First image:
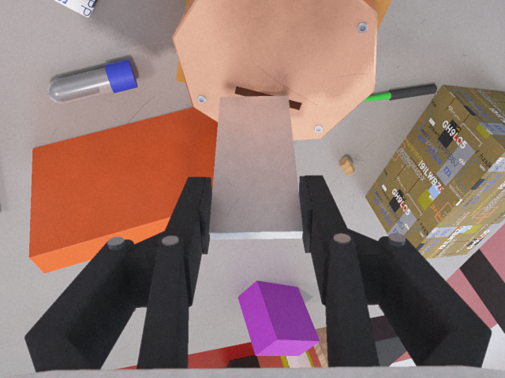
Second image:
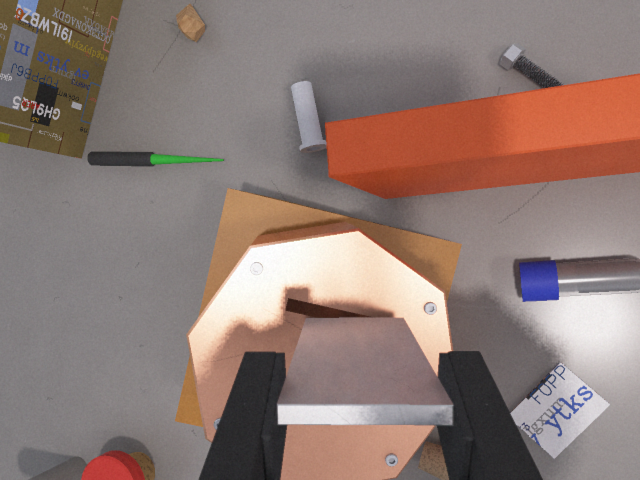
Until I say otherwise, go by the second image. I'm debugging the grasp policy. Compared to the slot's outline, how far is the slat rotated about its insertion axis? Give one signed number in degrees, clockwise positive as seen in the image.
-14°
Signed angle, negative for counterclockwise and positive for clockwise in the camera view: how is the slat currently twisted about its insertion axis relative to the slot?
-14°
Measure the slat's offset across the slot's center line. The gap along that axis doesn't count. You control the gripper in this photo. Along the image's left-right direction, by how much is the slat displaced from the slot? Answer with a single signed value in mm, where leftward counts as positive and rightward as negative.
-6.8 mm
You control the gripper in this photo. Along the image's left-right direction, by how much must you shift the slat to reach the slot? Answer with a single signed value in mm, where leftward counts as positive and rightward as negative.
+6.8 mm
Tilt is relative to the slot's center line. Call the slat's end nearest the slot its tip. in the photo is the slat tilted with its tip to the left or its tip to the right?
right
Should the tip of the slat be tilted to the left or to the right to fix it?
The tip should be tilted to the left.
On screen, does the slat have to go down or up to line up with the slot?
Up
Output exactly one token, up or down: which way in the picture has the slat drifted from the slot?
down
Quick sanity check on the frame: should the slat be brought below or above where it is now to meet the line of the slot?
Above
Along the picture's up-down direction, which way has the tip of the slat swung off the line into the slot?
Downward
